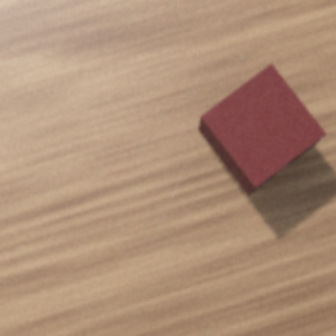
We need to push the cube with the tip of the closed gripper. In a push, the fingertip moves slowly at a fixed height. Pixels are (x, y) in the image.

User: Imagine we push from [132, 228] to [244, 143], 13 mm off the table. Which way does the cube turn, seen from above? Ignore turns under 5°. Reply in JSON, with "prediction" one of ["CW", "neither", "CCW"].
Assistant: {"prediction": "neither"}
